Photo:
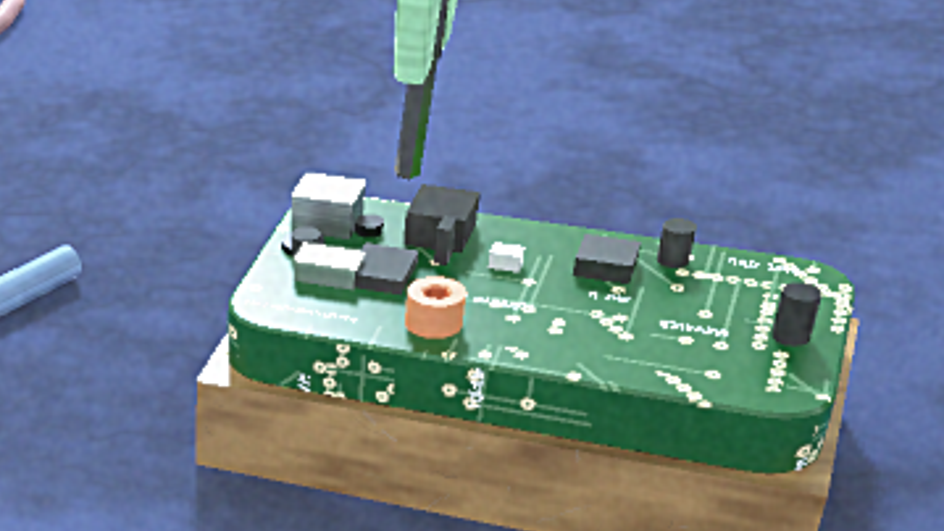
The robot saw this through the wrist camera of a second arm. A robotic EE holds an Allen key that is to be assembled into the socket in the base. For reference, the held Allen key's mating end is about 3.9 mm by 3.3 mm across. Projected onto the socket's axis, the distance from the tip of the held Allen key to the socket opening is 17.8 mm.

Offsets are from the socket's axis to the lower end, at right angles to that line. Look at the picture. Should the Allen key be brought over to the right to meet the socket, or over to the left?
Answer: right
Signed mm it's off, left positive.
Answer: 6.2 mm
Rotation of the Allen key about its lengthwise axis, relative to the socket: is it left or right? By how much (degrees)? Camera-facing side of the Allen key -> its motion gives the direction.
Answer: Unclear from this view: probably between 43 degrees left and 3 degrees right. A closer look or another angle would help.
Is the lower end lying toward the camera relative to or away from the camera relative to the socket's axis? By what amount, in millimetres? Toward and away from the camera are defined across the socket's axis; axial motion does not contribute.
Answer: away, 3.0 mm
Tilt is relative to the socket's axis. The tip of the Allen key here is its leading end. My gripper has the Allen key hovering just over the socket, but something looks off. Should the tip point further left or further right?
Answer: Further right.
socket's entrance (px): [437, 291]
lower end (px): [407, 173]
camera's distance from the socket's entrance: 29.5 cm
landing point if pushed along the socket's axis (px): [396, 279]
